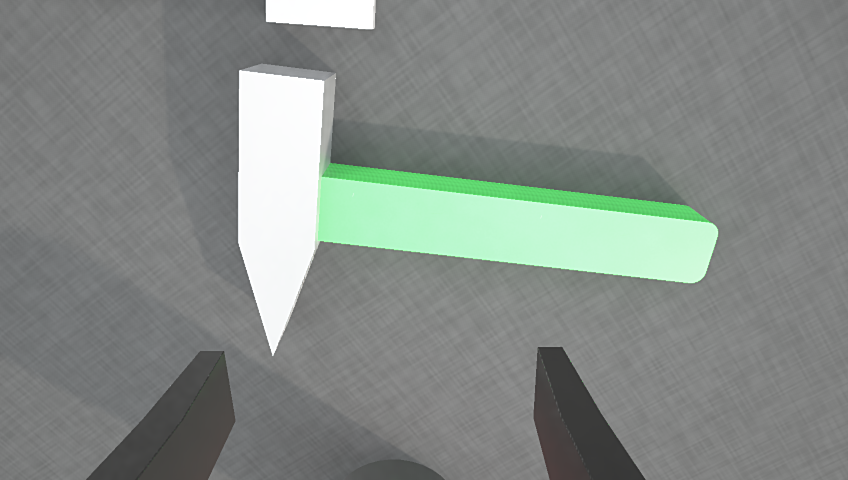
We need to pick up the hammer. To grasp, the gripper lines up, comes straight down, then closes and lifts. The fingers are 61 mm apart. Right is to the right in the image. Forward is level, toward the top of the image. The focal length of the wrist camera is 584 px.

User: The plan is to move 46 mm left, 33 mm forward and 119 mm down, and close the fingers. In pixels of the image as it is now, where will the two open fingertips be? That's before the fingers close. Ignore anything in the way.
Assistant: (197, 118) and (361, 115)

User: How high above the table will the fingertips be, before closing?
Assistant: 4 mm

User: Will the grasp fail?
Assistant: No.
